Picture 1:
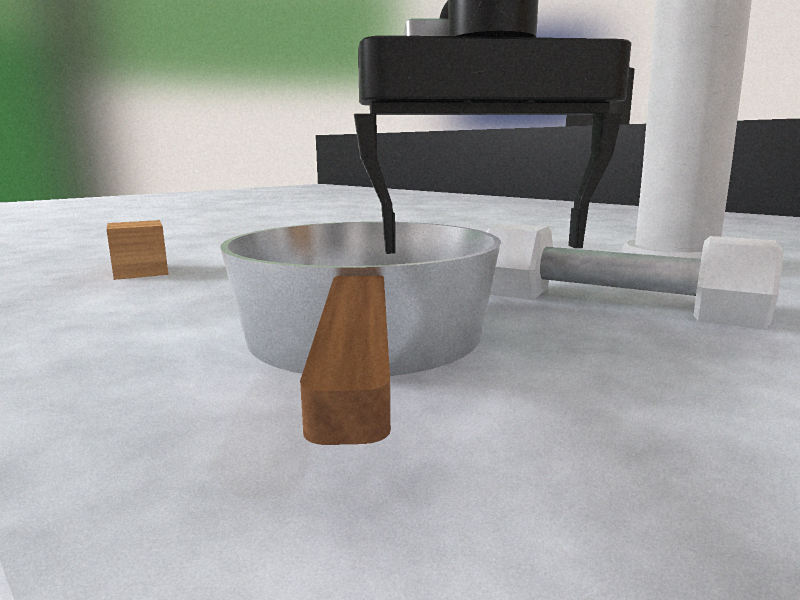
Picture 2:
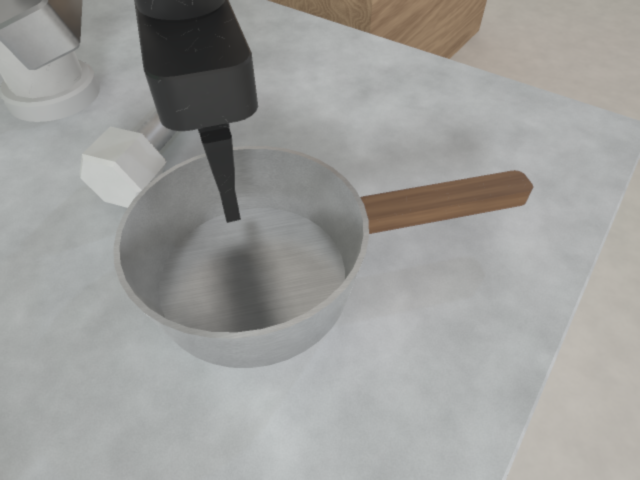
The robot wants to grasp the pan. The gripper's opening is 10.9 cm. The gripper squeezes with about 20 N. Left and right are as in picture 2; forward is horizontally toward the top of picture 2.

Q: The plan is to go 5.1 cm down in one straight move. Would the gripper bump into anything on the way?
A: Yes.
